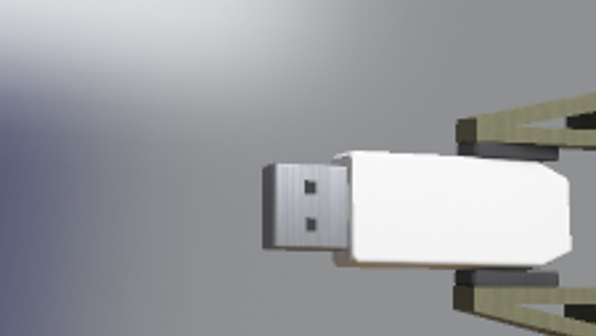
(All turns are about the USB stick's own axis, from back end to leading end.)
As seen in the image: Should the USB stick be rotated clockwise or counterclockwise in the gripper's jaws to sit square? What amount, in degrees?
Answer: Clockwise, 6 degrees
